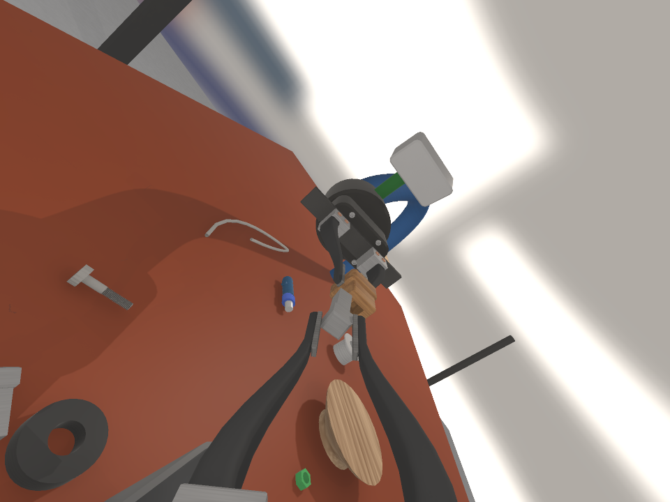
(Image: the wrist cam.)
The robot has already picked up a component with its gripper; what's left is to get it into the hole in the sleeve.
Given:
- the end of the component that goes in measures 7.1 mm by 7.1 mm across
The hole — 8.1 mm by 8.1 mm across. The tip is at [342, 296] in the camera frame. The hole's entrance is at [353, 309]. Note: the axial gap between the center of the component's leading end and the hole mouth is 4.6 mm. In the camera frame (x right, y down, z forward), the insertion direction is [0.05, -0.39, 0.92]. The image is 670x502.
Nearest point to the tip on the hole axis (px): [353, 314]
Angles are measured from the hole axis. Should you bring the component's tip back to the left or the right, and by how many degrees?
The left, 4°
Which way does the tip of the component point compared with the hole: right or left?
Right
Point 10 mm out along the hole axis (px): [353, 321]
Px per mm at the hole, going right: 1.9
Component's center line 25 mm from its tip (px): [337, 320]
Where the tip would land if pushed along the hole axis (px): [342, 291]
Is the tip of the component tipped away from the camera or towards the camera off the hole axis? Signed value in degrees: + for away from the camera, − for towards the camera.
+8
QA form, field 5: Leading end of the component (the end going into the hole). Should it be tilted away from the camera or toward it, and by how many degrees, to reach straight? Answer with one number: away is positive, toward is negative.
-8°
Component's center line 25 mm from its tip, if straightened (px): [340, 327]
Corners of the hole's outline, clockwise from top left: [342, 309], [353, 300], [363, 310], [352, 318]
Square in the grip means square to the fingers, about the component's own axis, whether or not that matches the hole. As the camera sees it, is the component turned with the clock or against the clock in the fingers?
with
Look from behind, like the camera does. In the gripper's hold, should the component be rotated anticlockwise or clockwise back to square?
It should be rotated anticlockwise by 32 degrees.
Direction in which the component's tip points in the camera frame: [0.12, -0.26, 0.96]
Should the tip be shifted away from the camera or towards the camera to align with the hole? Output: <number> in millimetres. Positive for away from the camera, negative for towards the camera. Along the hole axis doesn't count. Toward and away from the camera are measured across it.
+11
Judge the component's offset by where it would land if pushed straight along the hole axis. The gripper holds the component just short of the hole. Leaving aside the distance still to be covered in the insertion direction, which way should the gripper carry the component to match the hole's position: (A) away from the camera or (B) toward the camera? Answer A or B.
A
